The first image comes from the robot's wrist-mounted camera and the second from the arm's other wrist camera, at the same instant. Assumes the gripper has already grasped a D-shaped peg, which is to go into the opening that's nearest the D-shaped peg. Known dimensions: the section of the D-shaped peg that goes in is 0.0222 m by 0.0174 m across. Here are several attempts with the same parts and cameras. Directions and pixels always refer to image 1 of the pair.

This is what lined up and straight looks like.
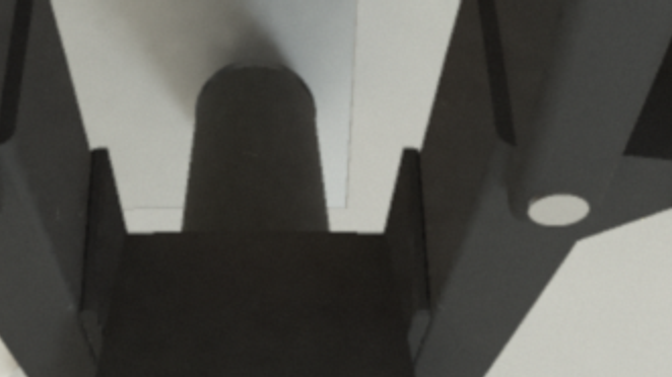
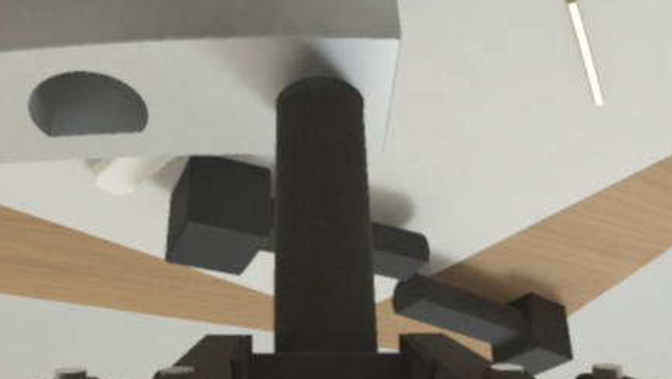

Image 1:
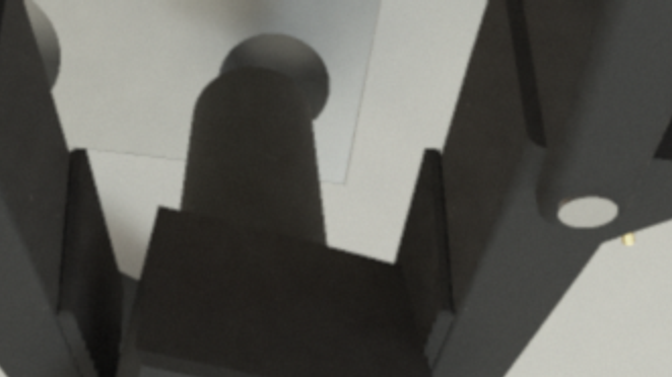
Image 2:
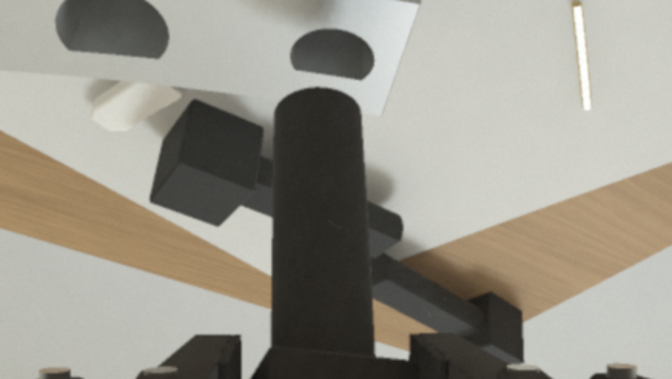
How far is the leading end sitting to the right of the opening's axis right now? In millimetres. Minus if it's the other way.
-2
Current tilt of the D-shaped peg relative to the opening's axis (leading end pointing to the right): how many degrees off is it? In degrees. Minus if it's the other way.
-5.3
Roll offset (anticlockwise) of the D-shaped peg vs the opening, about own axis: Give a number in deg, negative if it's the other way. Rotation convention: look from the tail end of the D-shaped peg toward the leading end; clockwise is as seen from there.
-8.6
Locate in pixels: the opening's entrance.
x=273, y=85

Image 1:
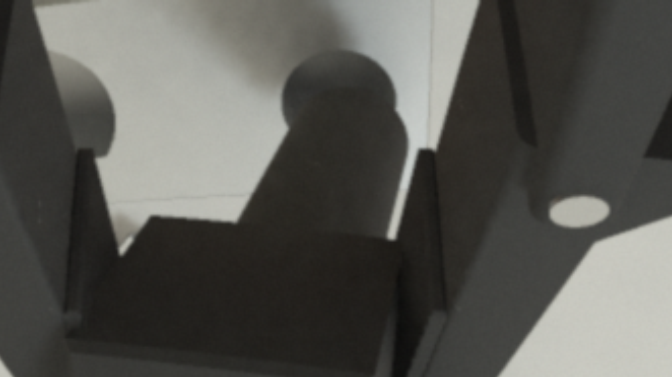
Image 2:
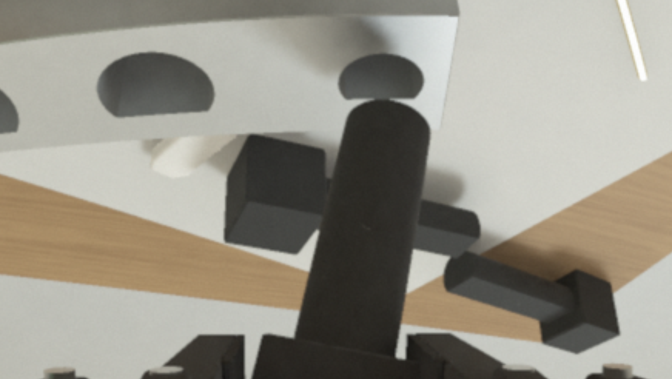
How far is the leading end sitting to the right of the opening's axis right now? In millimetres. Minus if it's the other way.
1
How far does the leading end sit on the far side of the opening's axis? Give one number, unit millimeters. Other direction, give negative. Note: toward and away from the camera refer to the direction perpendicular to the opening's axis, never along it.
3
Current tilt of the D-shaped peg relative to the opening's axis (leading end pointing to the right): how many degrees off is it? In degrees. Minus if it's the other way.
11.3
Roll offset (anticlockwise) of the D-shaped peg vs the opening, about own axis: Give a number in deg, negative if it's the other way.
-2.9
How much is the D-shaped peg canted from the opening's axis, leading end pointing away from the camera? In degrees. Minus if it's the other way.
6.0
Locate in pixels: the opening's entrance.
x=339, y=102
